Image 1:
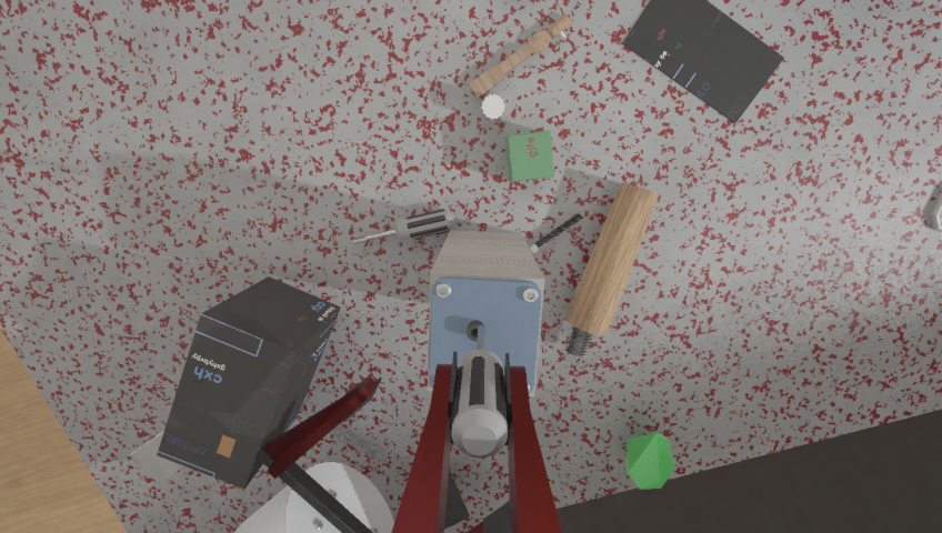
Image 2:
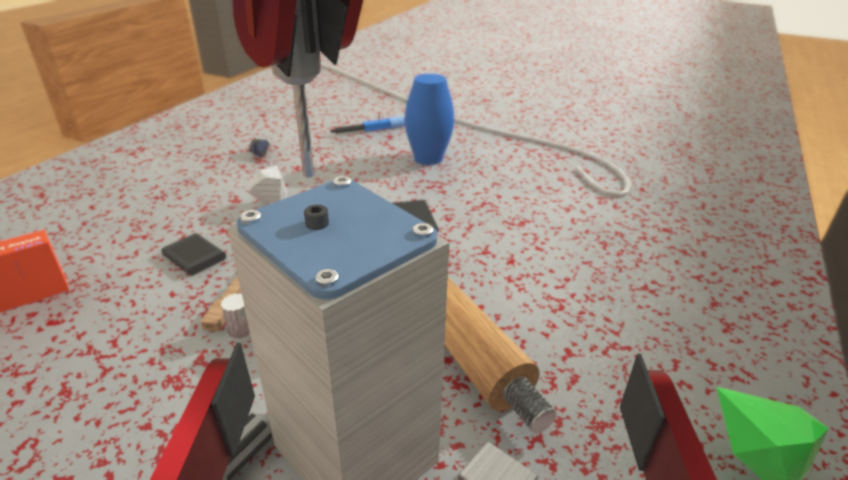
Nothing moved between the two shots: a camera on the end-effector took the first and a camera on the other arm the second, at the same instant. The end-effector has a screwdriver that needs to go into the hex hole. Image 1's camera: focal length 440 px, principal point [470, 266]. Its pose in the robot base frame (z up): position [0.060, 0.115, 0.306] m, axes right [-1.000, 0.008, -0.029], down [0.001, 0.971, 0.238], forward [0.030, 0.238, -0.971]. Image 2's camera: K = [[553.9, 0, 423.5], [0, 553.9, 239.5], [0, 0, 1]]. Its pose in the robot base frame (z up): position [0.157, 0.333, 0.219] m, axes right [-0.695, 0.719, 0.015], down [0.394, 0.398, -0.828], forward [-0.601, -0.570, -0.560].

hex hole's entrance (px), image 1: [475, 333]
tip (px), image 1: [481, 329]
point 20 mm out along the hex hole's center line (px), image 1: [475, 351]
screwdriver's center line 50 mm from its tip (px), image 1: [480, 389]
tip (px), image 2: [308, 175]
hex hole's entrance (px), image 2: [315, 209]
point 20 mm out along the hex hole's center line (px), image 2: [309, 157]
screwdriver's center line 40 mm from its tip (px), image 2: [295, 58]
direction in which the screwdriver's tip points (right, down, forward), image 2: [-0.02, 0.82, 0.57]
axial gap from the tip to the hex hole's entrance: 10.1 mm
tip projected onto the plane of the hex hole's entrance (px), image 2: [311, 200]
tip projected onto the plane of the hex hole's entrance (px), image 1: [481, 320]
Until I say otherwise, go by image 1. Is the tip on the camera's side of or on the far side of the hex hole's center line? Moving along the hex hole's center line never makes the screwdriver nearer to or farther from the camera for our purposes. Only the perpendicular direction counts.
camera's side
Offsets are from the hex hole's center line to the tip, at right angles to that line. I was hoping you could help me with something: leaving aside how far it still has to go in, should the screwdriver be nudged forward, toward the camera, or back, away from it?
back
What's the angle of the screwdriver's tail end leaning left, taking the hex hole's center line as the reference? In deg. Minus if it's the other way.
0
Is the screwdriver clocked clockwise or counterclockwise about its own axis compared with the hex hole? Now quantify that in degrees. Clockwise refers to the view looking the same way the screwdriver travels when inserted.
Hard to tell from this view: probably between 2° clockwise and 28° counterclockwise. A closer look or another angle would help.
